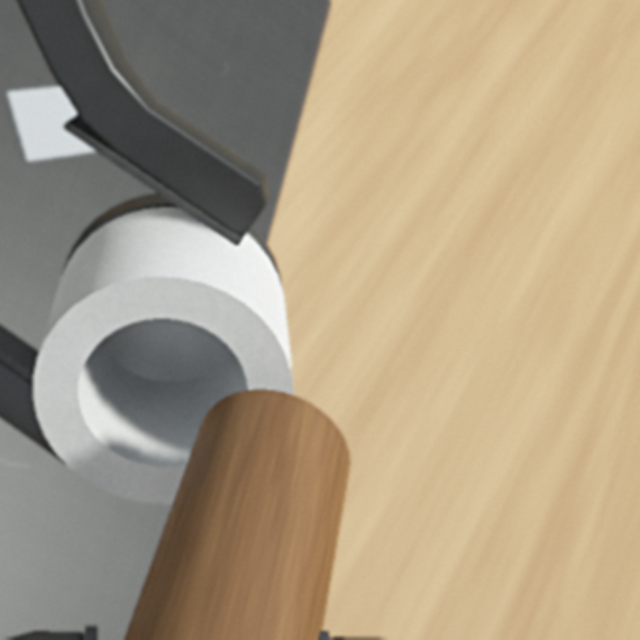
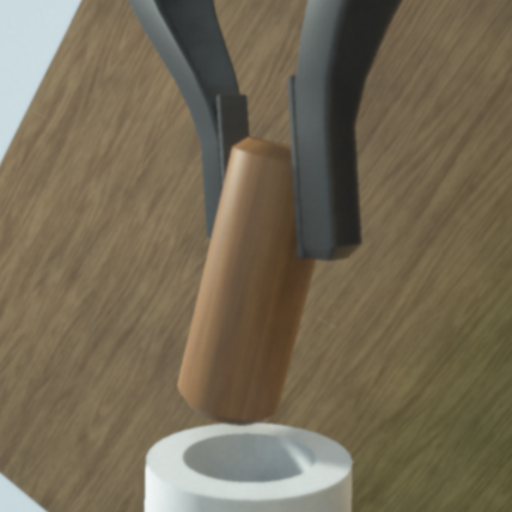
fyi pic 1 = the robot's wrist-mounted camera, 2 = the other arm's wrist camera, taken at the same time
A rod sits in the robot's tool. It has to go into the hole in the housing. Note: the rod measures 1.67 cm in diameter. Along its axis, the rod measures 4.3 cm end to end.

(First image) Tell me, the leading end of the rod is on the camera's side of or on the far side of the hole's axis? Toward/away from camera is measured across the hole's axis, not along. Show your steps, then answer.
The first image: tip at [276, 439], hole at [163, 394]
The second image: tip at [225, 405], hole at [249, 455]
Let g be the gap along the axis, d the offset away from the first image's camera, and s the offset to the right in the first image
s ≈ 12.5 mm
In the first image it looks 3.8 mm out along the axis: 0.55 g + 0.83 d - 0.07 s = 3.8
In the second image it looks 7.4 mm out along the axis: 0.94 g + 0.19 d + 0.29 s = 7.4
Solving: g = 3.3 mm, d = 3.4 mm
Answer: far side
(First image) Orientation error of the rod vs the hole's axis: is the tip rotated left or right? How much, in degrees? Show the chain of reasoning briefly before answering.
Tip at [276, 439]
20 mm back along its center line: [238, 586]
If it were straight, that would be at [287, 572]
The difference has a component of 49.2 px left
At about 10.81 px/mm, that's 49.2 / 10.81 = 4.6 mm
Its back end leans asin(4.6 / 20) = 13° that way, so its tip points right
Answer: 13° right
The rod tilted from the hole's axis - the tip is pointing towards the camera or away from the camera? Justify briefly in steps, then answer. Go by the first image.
If it were straight, the rod would be seen about 35° from end-on
It's seen about 42° from end-on
Its back end leans 42 - 35 = 7° away from the camera, so its tip points towards the camera
Answer: towards
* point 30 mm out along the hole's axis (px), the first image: [146, 595]
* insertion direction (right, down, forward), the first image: [0.02, -0.28, 0.96]
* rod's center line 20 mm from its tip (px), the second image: [254, 288]
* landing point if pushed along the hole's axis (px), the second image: [225, 426]
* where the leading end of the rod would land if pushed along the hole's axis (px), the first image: [275, 421]
